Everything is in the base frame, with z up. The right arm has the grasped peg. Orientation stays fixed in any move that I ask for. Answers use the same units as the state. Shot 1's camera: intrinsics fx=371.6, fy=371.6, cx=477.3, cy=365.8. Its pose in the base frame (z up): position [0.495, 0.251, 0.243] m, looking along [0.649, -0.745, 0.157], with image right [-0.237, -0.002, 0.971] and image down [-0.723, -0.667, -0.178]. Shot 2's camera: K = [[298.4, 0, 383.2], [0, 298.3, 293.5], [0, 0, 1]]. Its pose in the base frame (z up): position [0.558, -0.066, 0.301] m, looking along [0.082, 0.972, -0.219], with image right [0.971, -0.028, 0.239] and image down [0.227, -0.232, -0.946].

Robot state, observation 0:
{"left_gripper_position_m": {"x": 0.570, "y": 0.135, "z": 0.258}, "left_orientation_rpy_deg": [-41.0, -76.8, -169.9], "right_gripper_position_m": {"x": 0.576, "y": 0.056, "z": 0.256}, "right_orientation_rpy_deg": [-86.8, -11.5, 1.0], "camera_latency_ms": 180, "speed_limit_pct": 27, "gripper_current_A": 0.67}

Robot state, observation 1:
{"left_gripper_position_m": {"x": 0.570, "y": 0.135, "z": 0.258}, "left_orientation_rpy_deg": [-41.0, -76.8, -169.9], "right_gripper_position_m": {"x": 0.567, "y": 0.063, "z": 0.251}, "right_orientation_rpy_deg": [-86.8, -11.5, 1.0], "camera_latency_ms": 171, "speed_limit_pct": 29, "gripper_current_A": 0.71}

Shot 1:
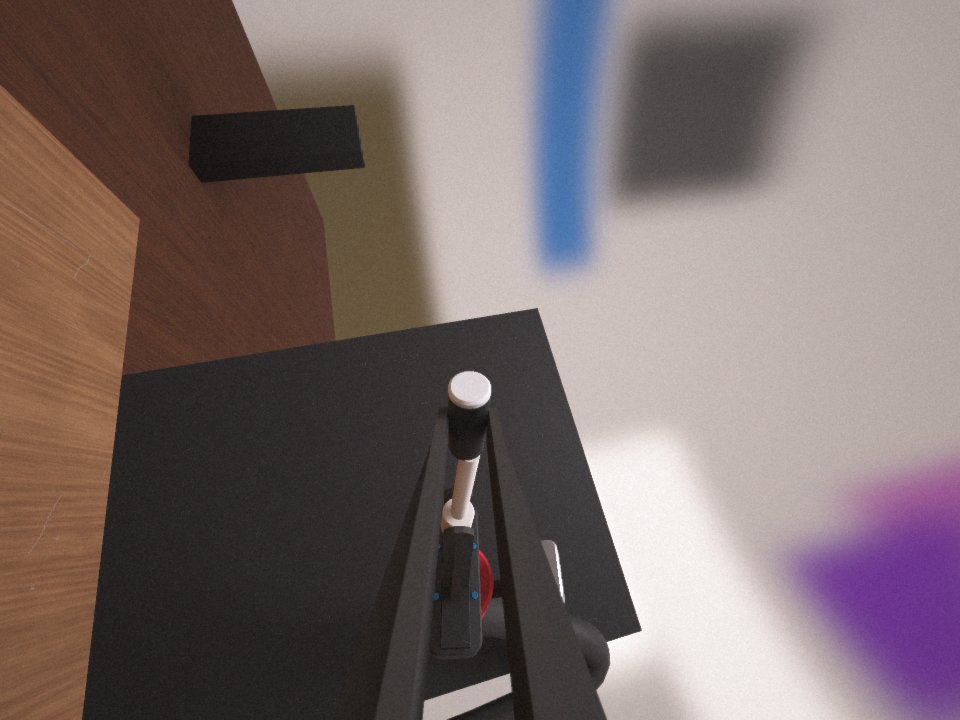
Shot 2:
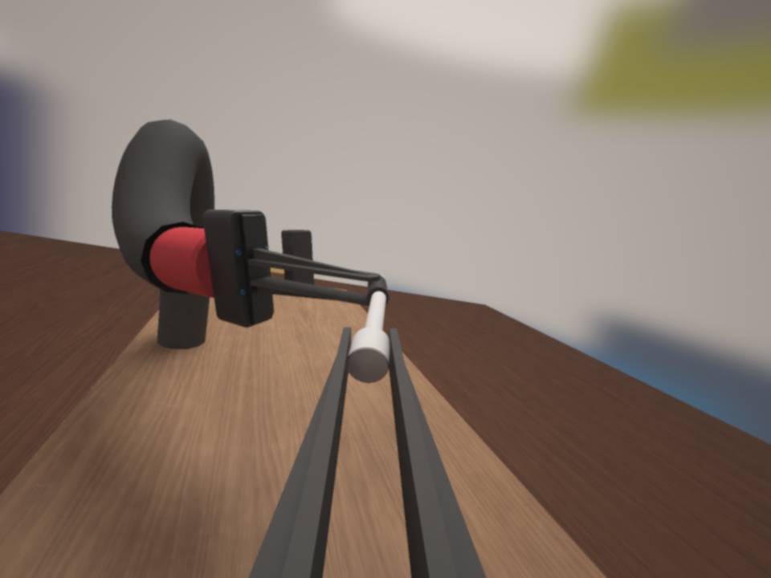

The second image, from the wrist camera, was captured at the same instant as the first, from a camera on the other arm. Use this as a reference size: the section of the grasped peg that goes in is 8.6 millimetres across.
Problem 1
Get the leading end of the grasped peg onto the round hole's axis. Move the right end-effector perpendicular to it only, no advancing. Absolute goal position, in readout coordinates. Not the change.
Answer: {"x": 0.567, "y": 0.063, "z": 0.249}
